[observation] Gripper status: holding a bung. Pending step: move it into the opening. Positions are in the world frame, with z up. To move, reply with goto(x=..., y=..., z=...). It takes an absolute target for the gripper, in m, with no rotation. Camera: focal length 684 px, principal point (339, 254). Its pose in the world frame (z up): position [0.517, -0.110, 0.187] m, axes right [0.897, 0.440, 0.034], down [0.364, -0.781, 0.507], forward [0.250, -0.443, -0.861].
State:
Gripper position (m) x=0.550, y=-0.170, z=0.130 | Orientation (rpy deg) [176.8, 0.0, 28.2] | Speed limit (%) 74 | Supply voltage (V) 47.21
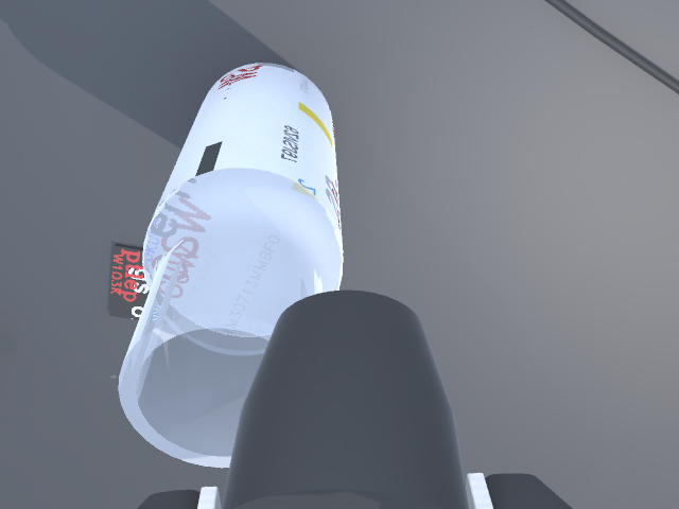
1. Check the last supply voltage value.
47.21 V
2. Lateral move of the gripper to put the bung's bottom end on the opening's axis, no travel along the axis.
goto(x=0.540, y=-0.197, z=0.130)
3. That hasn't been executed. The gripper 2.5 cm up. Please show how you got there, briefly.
Now at x=0.550, y=-0.170, z=0.130
Move by x=0.000, y=0.000, z=0.025
x: 0.550 + 0.000 = 0.550
y: -0.170 + 0.000 = -0.170
z: 0.130 + 0.025 = 0.155
=> goto(x=0.550, y=-0.170, z=0.155)
